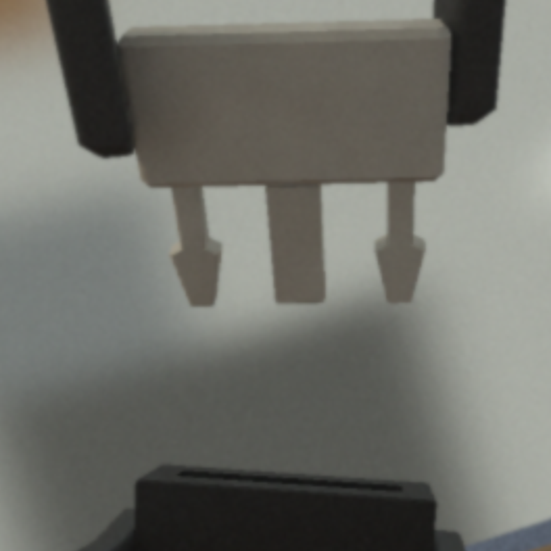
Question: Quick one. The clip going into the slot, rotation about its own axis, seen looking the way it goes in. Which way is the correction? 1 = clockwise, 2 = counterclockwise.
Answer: 1
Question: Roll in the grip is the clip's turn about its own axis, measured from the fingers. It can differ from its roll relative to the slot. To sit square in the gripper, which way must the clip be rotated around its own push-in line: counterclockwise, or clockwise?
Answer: It must be rotated counterclockwise, by 12 degrees.
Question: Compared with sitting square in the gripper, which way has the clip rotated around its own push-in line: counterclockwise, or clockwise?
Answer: It has rotated clockwise, by 12 degrees.
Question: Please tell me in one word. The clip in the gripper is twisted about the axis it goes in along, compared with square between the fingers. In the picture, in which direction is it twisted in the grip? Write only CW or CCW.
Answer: CW
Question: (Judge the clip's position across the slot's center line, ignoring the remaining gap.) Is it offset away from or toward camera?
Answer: Toward
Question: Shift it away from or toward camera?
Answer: Away
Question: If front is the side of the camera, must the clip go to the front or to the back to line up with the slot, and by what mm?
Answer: To the back, 11 mm.
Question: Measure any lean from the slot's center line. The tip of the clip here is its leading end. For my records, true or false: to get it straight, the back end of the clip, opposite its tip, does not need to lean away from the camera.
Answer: False
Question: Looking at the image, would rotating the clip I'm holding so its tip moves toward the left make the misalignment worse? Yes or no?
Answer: No
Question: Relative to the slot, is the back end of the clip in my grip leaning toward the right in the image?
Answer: No
